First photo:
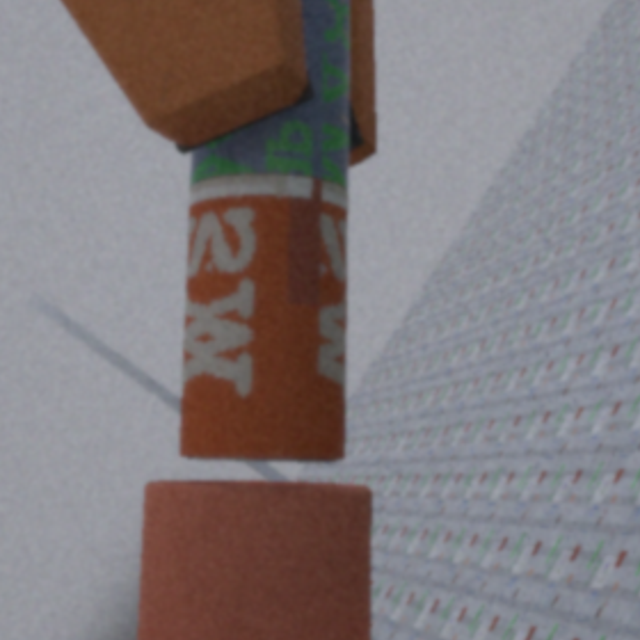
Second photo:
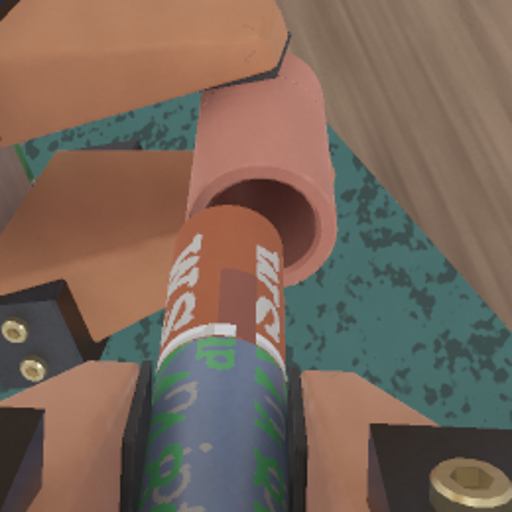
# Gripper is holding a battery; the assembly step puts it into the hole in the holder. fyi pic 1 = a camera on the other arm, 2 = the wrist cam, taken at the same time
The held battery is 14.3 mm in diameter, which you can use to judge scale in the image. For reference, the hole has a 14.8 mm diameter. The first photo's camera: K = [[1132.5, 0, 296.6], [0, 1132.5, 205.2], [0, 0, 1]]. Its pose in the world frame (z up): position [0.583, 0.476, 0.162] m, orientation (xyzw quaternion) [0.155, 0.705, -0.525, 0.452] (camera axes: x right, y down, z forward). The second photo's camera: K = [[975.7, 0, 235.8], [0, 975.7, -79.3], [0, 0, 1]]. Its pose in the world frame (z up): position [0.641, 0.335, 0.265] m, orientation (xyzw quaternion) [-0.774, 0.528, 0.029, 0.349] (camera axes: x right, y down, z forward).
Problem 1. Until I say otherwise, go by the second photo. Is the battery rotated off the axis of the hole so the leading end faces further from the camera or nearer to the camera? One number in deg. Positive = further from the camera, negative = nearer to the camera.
0

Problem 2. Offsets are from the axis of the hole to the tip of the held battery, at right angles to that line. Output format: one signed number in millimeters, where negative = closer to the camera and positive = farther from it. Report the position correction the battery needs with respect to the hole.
-1.8

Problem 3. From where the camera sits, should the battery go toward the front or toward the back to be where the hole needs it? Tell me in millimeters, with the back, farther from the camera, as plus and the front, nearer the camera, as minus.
-1.8 mm

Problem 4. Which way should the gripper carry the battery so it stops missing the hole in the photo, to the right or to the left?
It should carry it to the right.

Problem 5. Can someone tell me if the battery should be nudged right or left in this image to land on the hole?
It should be nudged right.
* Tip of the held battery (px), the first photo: [262, 460]
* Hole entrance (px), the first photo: [258, 483]
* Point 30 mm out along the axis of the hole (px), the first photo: [267, 157]
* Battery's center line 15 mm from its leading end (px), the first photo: [266, 287]
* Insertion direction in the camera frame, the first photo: [-0.02, 0.98, -0.21]
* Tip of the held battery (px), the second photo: [228, 249]
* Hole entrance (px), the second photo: [261, 229]
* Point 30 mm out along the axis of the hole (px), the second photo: [259, 409]
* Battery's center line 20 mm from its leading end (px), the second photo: [222, 364]
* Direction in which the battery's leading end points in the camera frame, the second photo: [0.03, -0.32, 0.95]
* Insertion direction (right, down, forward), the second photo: [0.03, -0.32, 0.95]
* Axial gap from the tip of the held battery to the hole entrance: 2.0 mm
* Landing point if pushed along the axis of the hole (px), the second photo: [229, 239]
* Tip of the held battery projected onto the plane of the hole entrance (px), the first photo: [261, 485]

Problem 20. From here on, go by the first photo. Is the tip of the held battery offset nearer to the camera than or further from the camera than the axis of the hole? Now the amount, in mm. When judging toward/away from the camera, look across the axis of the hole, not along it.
4.6 mm nearer

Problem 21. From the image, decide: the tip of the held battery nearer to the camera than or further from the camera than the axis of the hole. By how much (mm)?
4.6 mm nearer
